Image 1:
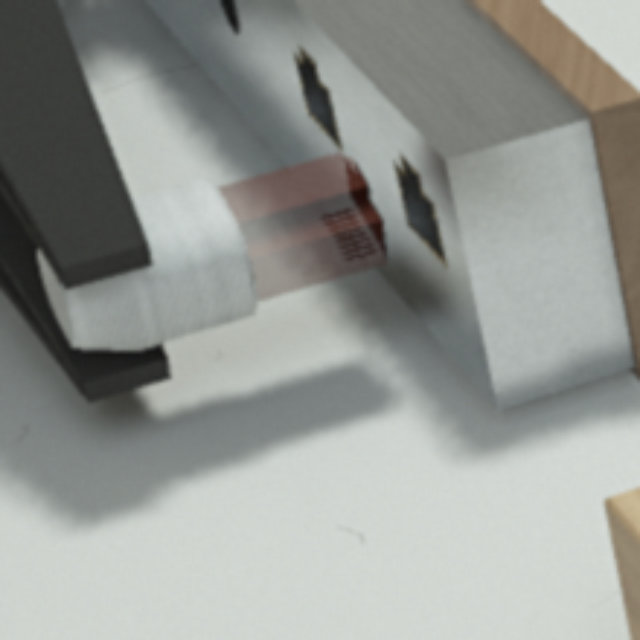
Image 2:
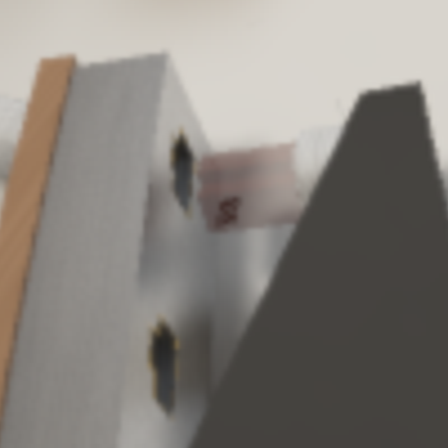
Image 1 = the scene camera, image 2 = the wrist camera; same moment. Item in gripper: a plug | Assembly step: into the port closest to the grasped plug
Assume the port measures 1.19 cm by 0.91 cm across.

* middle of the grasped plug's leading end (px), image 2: (208, 194)
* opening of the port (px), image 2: (184, 172)
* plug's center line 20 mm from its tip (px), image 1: (187, 259)
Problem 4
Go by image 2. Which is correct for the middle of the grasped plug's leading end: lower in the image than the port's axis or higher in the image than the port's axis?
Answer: lower
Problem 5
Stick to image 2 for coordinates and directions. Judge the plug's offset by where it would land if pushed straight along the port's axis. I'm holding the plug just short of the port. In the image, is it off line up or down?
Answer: down
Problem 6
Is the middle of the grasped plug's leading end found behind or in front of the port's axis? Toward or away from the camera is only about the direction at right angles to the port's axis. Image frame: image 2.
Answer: in front
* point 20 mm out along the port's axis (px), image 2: (309, 155)
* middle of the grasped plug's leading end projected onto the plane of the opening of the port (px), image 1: (404, 195)
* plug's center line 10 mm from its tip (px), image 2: (272, 186)
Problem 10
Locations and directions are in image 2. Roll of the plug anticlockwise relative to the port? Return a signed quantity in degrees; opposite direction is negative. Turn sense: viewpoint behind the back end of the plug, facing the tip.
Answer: -18.7
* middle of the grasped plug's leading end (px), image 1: (366, 207)
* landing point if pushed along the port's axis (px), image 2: (181, 198)
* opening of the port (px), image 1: (420, 214)
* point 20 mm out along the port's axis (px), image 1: (242, 266)
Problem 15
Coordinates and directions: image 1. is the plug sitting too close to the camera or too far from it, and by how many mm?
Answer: too far from the camera, 4.5 mm
